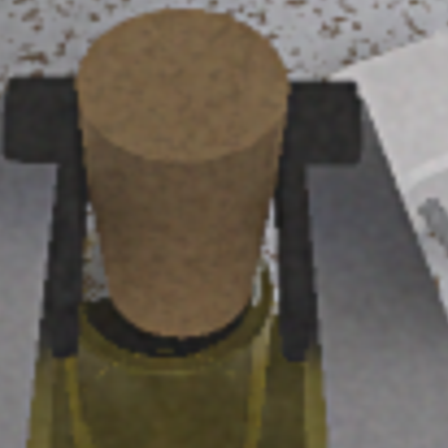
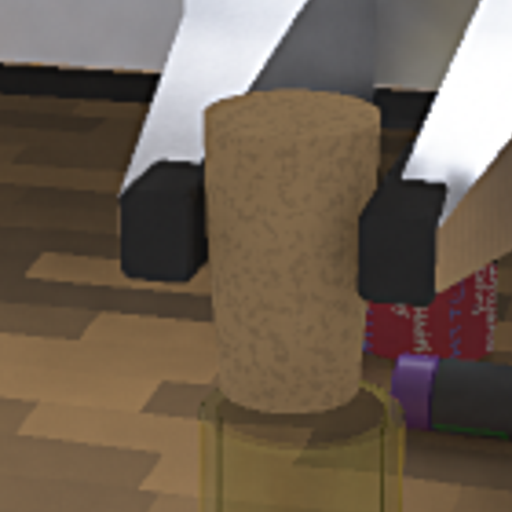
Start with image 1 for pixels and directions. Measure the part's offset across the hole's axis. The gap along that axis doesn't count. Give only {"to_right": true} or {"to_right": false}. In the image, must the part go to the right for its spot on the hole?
{"to_right": false}
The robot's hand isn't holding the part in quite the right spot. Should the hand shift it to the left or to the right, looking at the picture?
It should shift it to the left.
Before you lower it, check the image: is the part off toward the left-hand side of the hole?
No
